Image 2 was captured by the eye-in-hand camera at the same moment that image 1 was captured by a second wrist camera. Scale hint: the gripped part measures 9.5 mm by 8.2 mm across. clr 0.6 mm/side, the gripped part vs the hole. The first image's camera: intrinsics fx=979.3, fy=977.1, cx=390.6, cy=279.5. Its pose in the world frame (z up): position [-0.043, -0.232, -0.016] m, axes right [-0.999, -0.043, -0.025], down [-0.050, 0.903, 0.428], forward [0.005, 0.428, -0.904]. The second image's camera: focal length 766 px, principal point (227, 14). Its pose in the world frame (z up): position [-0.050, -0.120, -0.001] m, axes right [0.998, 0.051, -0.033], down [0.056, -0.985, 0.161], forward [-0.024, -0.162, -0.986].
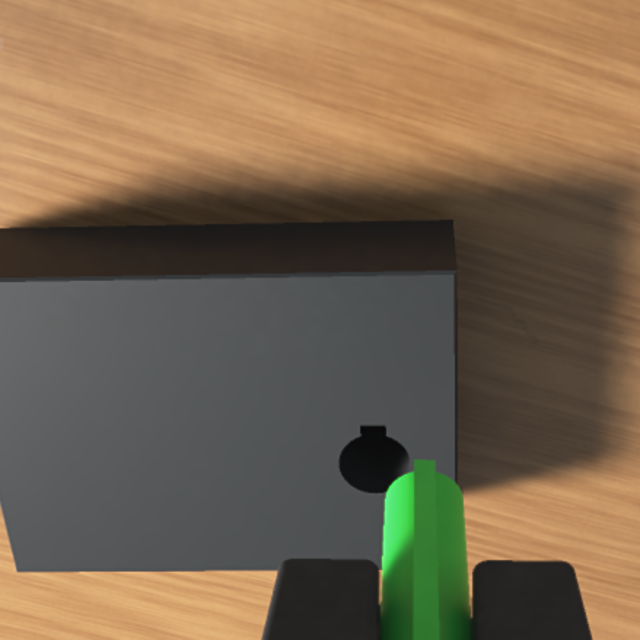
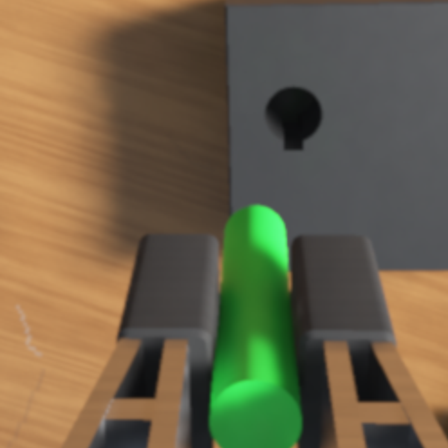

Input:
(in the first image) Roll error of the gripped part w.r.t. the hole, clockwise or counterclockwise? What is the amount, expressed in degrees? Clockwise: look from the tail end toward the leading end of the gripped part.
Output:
clockwise, 1 deg

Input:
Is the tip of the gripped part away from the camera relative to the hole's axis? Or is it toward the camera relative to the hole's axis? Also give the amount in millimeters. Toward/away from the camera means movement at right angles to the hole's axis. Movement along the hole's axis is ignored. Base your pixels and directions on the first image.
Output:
toward, 10.8 mm
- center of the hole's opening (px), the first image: (374, 464)
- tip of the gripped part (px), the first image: (424, 502)
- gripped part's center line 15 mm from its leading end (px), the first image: (425, 606)
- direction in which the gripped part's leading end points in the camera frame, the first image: [0.03, -0.43, 0.90]
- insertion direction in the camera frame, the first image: [0.03, -0.43, 0.90]
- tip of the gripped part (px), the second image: (254, 234)
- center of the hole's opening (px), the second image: (293, 114)
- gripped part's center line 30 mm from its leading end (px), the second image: (255, 370)
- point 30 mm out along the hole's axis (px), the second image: (306, 185)
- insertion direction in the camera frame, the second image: [0.03, -0.16, 0.99]
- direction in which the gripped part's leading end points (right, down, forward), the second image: [0.03, -0.16, 0.99]
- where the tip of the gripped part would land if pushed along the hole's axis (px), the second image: (254, 176)
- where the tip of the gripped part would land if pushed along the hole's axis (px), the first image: (423, 394)
